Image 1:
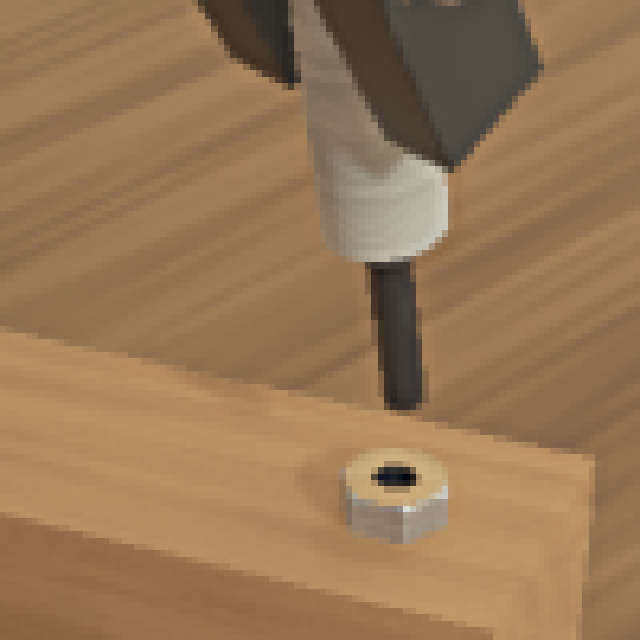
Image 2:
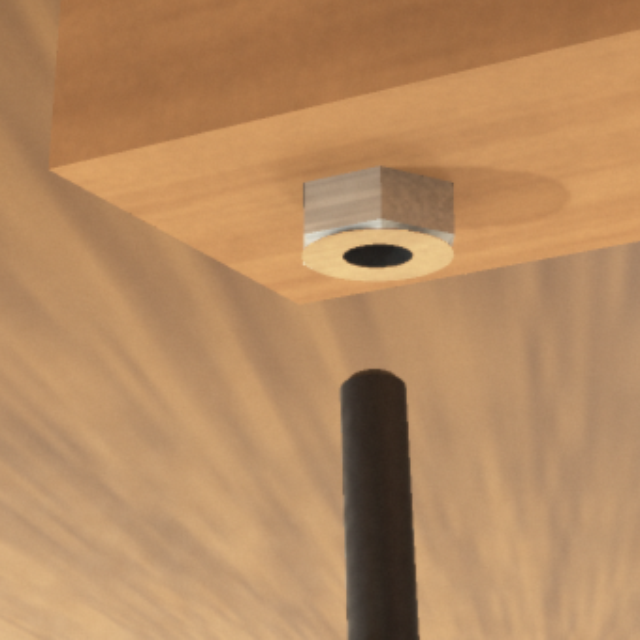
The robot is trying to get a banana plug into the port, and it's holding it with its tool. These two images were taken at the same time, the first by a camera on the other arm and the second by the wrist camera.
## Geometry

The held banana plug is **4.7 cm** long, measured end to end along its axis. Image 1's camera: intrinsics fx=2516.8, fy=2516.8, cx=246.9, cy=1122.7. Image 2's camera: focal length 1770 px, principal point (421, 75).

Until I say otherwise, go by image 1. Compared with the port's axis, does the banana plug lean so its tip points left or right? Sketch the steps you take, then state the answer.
Tip at (405, 403)
20 mm back along its center line: (382, 203)
If it were straight, that would be at (414, 191)
The difference has a component of 31.3 px left
At about 11.89 px/mm, that's 31.3 / 11.89 = 2.6 mm
Its tail end leans asin(2.6 / 20) = 7° that way, so its tip points right
Final answer: Right

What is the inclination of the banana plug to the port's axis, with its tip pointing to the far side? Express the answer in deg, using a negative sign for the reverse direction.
5
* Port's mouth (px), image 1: (395, 477)
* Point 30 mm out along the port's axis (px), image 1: (407, 165)
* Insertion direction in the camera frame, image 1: [0.01, 0.68, 0.73]
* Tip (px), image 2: (372, 378)
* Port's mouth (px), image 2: (378, 255)
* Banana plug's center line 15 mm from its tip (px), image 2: (382, 626)
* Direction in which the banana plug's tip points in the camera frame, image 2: [-0.05, -0.82, 0.56]
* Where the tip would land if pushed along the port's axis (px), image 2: (371, 258)
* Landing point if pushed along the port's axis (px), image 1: (402, 477)

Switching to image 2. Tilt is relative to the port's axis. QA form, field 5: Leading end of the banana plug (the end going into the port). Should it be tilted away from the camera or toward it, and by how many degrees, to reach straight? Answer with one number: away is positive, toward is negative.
-9°
